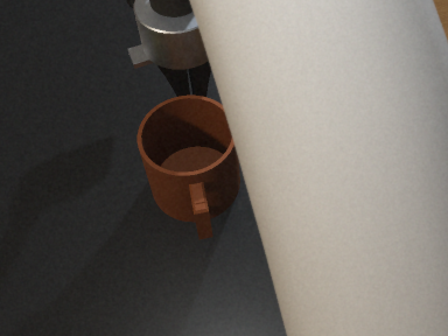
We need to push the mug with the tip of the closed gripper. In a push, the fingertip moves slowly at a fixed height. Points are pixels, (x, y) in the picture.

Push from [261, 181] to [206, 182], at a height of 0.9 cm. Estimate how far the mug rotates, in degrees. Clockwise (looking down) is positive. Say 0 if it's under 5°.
0
